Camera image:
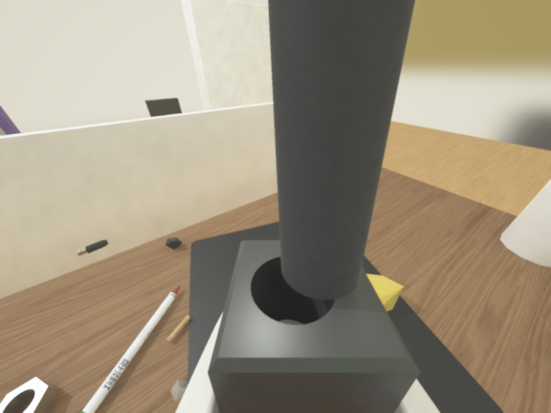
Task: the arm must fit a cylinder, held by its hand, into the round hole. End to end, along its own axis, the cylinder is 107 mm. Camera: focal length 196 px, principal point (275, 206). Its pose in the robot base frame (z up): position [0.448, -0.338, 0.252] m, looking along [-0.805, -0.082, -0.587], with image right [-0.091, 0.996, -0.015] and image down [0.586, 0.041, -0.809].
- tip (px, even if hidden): (318, 271)
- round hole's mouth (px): (292, 283)
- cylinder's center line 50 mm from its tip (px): (331, 87)
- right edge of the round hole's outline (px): (335, 290)
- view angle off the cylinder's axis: 45°
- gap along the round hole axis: 1.4 mm
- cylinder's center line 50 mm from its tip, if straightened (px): (343, 86)
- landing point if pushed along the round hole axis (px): (318, 274)
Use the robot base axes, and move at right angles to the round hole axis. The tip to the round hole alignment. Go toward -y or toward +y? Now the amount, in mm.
-y, 8.1 mm
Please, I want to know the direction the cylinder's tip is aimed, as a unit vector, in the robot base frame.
[0.15, 0.05, -0.99]
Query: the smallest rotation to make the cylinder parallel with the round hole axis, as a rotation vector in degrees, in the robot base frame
[-3, -1, 0]
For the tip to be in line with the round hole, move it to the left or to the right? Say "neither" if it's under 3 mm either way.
left
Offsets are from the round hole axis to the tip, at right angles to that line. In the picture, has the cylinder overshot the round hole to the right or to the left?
It has overshot to the right.
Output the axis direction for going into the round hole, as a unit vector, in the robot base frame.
[0.16, 0.00, -0.99]
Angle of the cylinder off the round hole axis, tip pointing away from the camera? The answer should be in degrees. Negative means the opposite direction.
1
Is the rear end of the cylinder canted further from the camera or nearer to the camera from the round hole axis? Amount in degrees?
nearer, 1°
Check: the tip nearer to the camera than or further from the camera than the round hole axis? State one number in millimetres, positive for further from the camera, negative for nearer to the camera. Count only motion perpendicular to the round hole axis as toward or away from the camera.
5.4
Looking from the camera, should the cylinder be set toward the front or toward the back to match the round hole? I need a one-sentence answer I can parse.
It should be set toward the front.
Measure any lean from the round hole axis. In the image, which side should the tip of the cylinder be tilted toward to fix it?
Left
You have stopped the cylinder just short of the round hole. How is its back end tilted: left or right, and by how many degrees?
Left, 3°
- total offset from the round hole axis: 9.3 mm
